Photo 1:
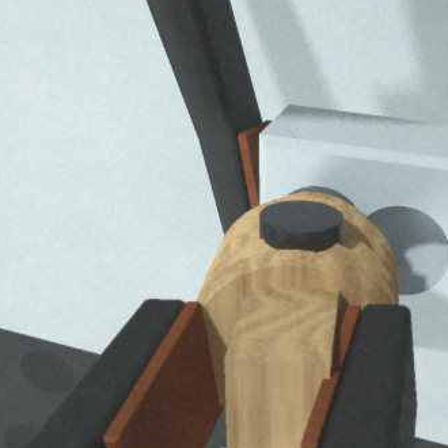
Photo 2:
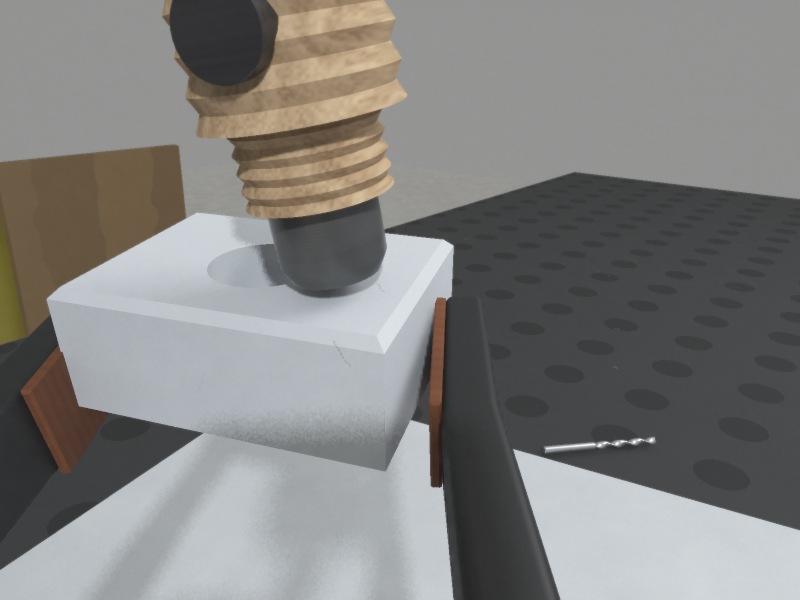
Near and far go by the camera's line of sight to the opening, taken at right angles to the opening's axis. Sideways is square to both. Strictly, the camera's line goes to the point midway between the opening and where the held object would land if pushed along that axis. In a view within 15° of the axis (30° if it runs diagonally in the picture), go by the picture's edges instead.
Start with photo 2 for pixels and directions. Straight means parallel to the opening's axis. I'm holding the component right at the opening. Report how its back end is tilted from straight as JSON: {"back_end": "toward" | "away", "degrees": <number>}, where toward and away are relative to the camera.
{"back_end": "away", "degrees": 4}
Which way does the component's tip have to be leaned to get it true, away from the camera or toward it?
Away
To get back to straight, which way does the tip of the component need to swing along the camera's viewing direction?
Away from the camera
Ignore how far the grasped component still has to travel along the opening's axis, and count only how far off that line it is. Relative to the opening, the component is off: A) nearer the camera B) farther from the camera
A
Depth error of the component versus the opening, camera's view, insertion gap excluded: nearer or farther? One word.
nearer
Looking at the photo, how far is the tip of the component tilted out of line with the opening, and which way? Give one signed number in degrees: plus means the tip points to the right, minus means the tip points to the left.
9°
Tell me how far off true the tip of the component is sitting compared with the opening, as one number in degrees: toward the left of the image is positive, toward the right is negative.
-9°
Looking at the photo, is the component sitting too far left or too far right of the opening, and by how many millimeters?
Too far right, 12 mm
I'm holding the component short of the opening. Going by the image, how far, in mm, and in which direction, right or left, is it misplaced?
12 mm, right
